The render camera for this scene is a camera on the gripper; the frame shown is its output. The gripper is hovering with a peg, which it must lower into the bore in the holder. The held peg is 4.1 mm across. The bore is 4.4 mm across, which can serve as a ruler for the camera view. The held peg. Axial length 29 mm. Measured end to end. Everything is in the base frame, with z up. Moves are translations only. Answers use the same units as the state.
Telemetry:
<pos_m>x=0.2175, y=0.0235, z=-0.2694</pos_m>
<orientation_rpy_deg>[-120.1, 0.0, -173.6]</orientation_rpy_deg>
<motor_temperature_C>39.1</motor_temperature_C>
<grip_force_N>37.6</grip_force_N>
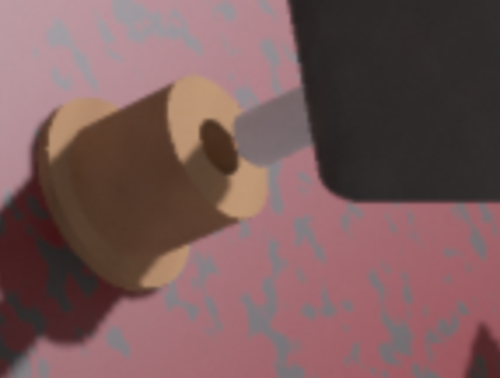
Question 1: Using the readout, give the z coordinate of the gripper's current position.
-0.2694 m
